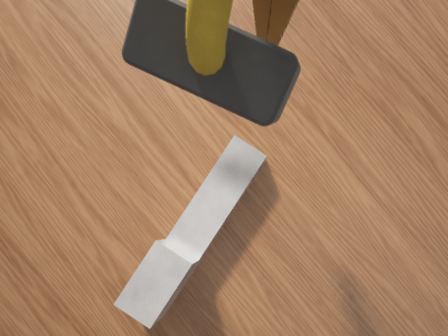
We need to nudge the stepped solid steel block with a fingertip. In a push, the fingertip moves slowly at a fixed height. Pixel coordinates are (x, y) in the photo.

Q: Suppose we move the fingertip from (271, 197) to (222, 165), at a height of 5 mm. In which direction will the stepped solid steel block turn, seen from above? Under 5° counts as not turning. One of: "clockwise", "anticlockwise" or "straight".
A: anticlockwise
